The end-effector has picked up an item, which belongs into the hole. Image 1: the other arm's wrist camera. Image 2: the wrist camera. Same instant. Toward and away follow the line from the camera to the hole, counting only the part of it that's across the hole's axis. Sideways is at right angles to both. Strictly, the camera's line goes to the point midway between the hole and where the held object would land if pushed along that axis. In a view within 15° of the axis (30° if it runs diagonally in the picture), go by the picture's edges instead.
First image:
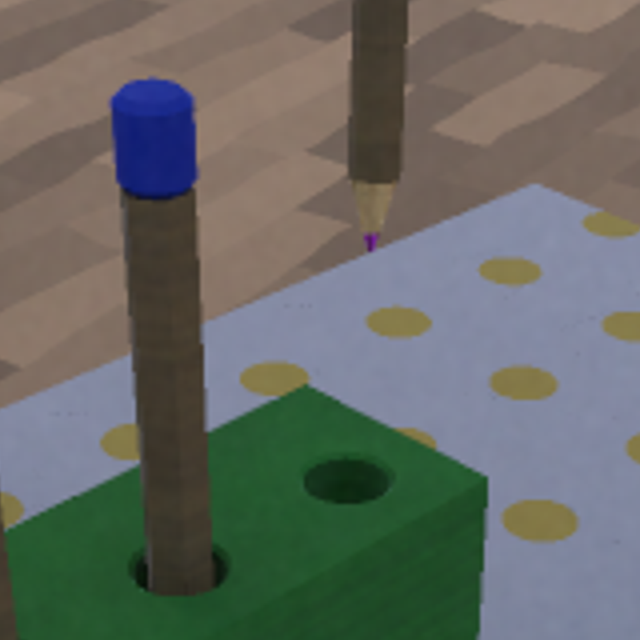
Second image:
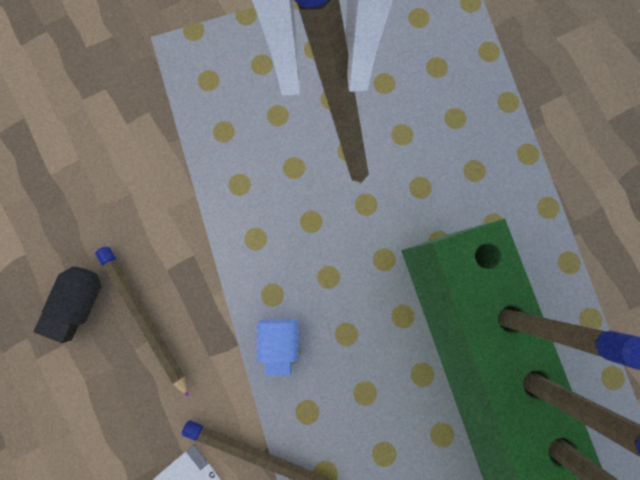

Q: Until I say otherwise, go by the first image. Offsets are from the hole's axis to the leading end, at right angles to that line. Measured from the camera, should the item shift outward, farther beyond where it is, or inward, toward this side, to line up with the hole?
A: Inward

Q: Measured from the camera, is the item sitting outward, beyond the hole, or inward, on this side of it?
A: Outward

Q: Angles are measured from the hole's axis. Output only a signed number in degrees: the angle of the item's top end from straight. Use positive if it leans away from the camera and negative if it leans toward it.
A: 14

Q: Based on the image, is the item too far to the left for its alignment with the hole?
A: No

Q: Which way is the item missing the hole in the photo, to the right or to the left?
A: It's missing it to the right.

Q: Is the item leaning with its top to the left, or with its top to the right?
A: Top to the right
